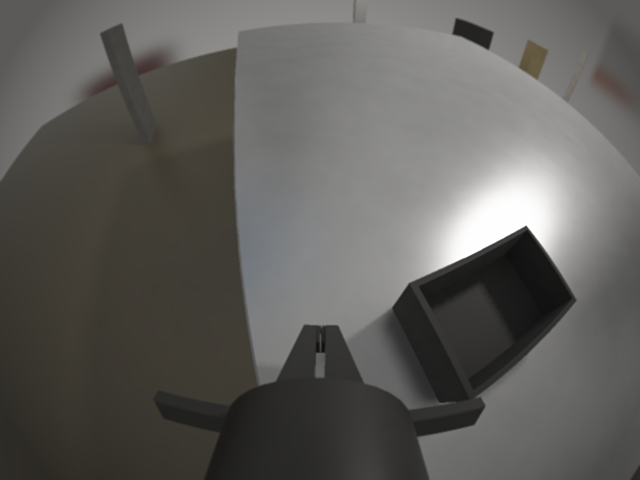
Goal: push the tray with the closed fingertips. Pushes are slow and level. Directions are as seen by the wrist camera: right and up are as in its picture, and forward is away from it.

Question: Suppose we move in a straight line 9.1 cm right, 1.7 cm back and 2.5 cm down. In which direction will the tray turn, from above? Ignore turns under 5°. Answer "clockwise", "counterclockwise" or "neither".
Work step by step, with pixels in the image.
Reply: The push goes from (321, 330) to (476, 367).
In the image, it goes mostly right.
The center of mass is at (491, 309). Projected to the push's height, it's at (498, 304).
The push's line passes below the center of mass.
Pushing right, below the center of mass, turns it counterclockwise.
Answer: counterclockwise

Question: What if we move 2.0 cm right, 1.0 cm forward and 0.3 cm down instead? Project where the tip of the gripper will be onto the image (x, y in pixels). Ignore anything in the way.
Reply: (353, 328)

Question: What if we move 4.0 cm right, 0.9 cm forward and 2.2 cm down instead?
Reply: (385, 355)

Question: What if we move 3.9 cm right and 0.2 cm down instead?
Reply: (390, 331)

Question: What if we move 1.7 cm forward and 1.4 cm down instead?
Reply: (320, 342)
